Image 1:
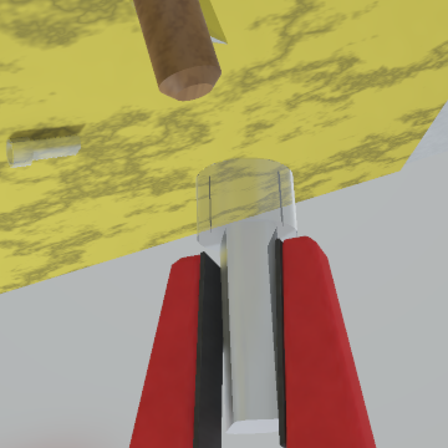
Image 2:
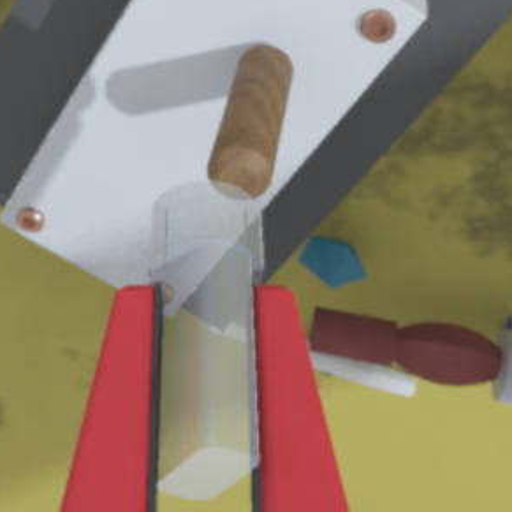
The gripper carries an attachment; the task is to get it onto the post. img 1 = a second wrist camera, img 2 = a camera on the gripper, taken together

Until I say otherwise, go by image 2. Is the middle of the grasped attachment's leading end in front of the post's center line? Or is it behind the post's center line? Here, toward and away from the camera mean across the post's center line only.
In front

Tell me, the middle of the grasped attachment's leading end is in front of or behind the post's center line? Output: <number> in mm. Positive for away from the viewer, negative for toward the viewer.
-4.0

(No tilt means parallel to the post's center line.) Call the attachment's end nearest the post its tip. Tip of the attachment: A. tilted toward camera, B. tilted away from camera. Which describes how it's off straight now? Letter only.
A

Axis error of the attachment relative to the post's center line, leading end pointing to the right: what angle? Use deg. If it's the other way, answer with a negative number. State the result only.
-12.6

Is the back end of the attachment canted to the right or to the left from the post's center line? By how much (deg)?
12.6 deg right

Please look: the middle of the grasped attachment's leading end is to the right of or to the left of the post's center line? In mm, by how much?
2.9 mm left

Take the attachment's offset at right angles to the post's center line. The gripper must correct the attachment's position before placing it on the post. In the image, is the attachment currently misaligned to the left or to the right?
To the left
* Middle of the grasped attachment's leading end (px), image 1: [244, 176]
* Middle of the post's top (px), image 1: [194, 92]
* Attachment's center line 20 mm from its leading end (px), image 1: [251, 316]
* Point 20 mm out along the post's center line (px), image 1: [234, 222]
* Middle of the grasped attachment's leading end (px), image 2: [206, 214]
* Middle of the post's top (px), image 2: [237, 181]
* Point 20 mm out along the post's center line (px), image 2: [212, 277]
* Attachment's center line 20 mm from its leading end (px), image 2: [206, 355]
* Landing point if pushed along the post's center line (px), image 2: [223, 154]
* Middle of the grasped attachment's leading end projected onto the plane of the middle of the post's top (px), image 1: [217, 94]

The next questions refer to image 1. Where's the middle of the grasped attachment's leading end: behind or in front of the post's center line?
Behind

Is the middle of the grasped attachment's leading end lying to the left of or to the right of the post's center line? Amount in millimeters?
3.3 mm right

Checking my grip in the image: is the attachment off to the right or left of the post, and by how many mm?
Right, 3.3 mm
